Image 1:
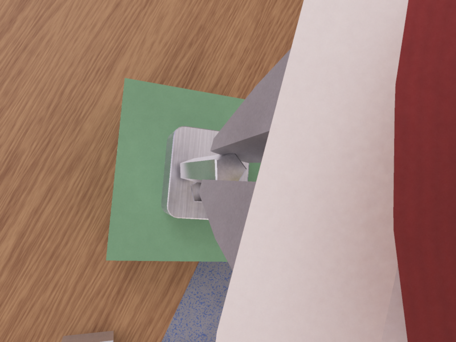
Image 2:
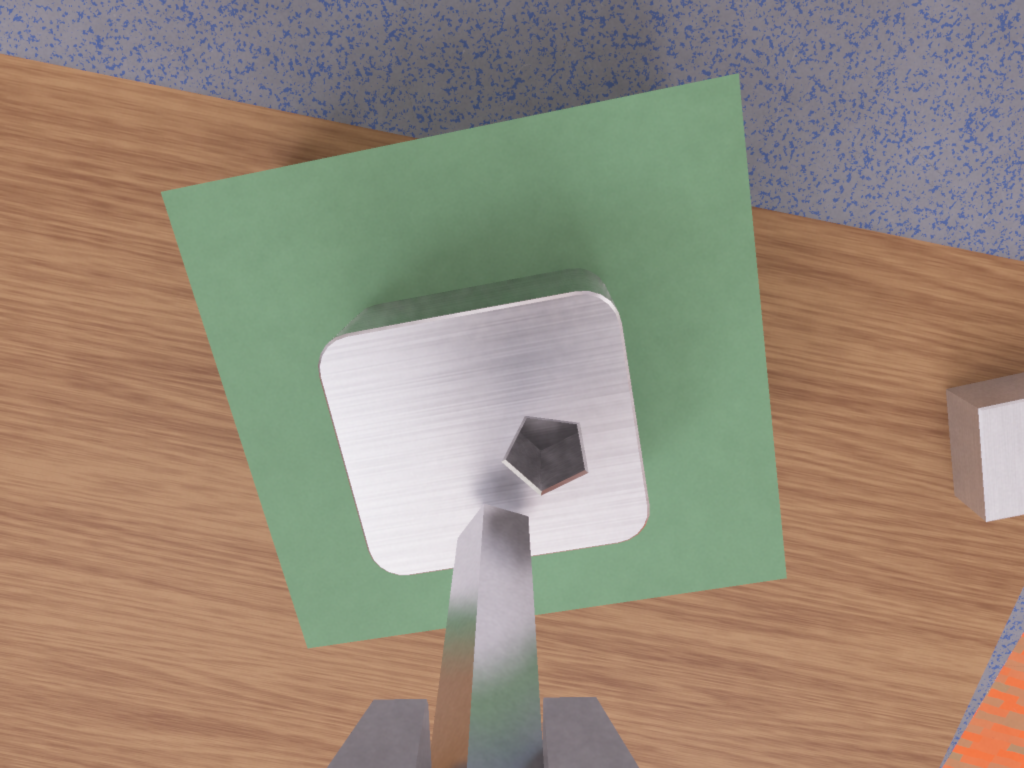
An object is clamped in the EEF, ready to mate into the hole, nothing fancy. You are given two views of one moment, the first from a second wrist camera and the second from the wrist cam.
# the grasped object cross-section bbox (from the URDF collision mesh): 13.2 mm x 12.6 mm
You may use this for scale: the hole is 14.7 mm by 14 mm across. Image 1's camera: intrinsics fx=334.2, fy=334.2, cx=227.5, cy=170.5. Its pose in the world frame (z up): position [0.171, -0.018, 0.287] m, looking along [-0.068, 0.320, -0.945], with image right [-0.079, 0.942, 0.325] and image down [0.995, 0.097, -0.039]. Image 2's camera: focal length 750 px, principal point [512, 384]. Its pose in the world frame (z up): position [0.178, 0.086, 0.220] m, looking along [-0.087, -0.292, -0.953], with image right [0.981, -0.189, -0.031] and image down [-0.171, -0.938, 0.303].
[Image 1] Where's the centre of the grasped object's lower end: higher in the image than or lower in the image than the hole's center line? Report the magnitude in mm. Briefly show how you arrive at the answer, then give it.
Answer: Leading end at [190, 170], hole at [203, 190]
Gap along the axis ≈ 7.7 mm
Pushed straight in, it lands at [187, 170]
Its miss has a component of 20.1 px up in the image
Scale that way ≈ 1.69 px/mm
Offset = 20.1 / 1.69 = 11.9 mm
So: Higher, 11.9 mm

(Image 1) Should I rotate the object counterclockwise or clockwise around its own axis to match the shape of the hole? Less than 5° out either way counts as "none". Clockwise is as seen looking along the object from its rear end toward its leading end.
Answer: Counterclockwise

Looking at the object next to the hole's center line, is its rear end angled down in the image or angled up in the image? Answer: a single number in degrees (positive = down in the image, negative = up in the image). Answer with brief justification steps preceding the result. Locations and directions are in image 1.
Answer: Leading end at [190, 170]
50 mm back along its center line: [215, 170]
If it were straight, that would be at [215, 165]
The difference has a component of 4.6 px down in the image
At about 2.35 px/mm, that's 4.6 / 2.35 = 2.0 mm
Its rear end leans asin(2.0 / 50) = 2° that way, so its leading end points up in the image
So: 2

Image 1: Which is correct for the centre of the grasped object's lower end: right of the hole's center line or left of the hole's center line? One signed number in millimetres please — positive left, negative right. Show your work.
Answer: Leading end at [190, 170], hole at [203, 190]
Gap along the axis ≈ 7.7 mm
Pushed straight in, it lands at [187, 170]
Its miss has a component of 16.0 px left
Scale that way ≈ 1.65 px/mm
Offset = 16.0 / 1.65 = 9.7 mm
So: 9.7
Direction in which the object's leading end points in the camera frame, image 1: [-0.32, 0.00, 0.95]
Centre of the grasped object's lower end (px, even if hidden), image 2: [496, 535]
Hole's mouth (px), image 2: [547, 454]
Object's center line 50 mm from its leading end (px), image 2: [491, 750]
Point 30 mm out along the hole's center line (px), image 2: [549, 536]
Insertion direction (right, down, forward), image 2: [0.03, -0.30, 0.95]
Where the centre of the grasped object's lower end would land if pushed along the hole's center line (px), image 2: [499, 515]
